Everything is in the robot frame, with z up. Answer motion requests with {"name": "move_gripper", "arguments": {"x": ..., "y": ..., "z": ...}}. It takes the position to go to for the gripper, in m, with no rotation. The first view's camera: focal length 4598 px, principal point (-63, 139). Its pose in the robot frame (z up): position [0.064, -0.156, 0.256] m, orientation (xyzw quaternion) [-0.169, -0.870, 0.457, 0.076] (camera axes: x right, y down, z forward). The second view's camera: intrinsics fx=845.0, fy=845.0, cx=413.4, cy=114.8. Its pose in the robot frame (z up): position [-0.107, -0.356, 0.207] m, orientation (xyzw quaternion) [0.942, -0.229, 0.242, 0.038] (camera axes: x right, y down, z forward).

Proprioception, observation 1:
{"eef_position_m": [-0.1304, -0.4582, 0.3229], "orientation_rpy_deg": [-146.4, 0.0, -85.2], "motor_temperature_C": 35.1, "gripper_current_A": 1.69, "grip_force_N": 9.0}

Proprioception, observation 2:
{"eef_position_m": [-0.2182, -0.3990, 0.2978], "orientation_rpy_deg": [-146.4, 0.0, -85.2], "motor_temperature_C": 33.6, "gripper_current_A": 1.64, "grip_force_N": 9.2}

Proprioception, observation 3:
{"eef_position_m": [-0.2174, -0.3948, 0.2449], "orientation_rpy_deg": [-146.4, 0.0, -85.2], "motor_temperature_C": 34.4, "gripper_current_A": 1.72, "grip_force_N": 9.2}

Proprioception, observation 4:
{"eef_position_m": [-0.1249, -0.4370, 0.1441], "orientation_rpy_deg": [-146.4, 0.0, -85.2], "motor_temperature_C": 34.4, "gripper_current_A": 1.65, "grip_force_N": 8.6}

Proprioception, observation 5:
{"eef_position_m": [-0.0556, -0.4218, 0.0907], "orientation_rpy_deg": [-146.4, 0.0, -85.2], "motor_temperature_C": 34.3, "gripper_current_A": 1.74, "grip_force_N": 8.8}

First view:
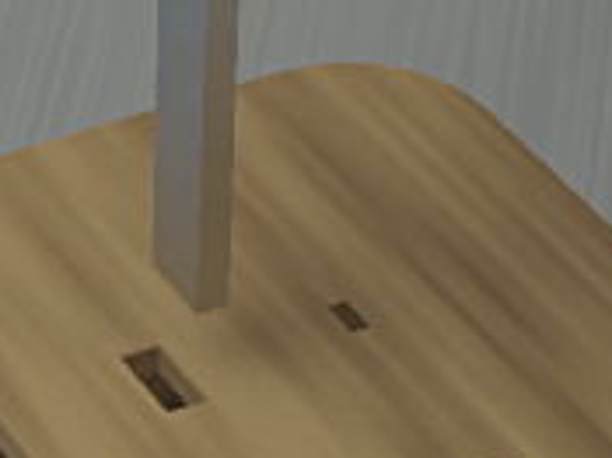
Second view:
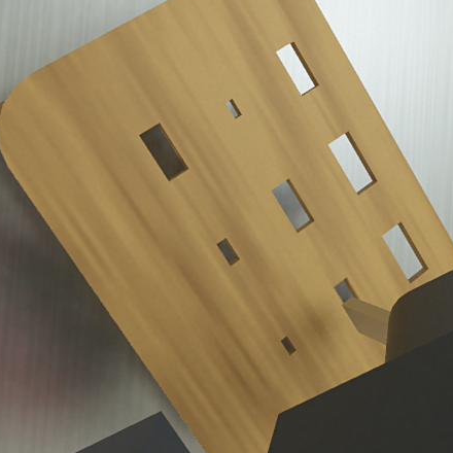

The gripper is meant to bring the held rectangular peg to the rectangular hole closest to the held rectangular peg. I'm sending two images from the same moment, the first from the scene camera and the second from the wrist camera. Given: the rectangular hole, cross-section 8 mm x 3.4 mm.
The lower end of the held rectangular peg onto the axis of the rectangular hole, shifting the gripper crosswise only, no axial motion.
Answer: {"name": "move_gripper", "arguments": {"x": -0.0528, "y": -0.4206, "z": 0.0907}}
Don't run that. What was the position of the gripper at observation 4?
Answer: [-0.1249, -0.4370, 0.1441]
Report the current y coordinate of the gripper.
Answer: -0.4218 m
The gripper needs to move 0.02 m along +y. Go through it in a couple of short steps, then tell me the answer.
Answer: Now at [-0.0556, -0.4218, 0.0907]
Move by [0.0000, 0.0200, 0.0000]
x: -0.0556 + 0.0000 = -0.0556
y: -0.4218 + 0.0200 = -0.4018
z: 0.0907 + 0.0000 = 0.0907
Final answer: {"name": "move_gripper", "arguments": {"x": -0.0556, "y": -0.4018, "z": 0.0907}}
